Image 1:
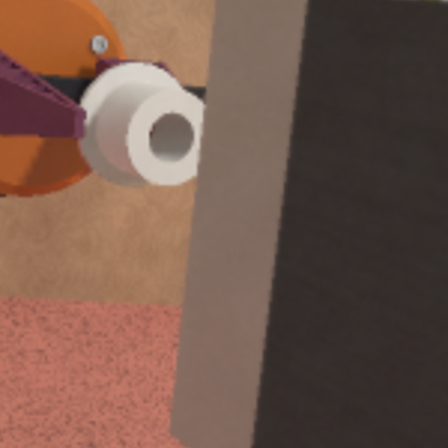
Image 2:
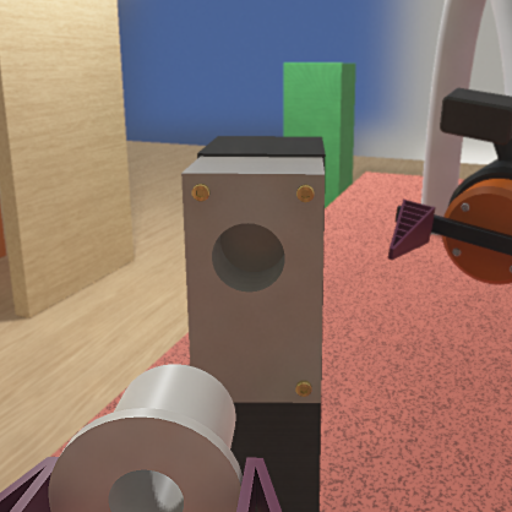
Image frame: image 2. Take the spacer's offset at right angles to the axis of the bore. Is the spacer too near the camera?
No
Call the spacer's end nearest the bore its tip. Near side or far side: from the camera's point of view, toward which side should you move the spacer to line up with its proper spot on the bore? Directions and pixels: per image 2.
Near side
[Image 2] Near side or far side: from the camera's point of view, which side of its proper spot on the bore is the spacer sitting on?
Far side
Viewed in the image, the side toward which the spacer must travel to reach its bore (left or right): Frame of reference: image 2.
Right
